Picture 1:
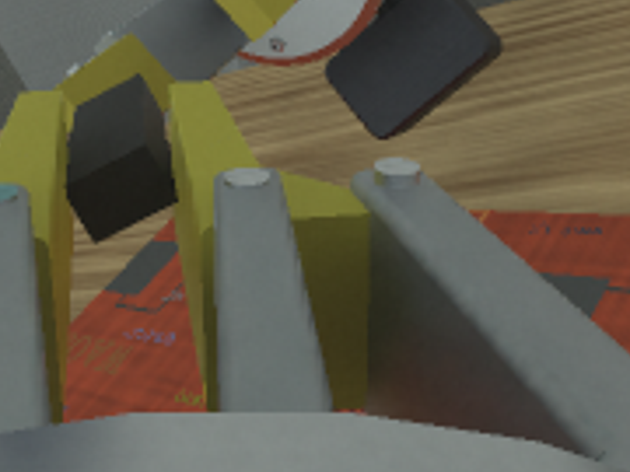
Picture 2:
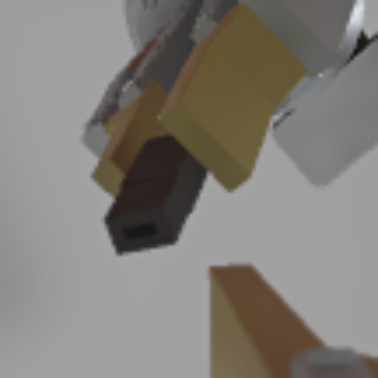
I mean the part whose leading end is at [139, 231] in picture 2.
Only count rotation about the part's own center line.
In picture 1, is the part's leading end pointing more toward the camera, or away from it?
away
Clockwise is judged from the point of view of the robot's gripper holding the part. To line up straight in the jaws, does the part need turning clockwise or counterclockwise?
clockwise
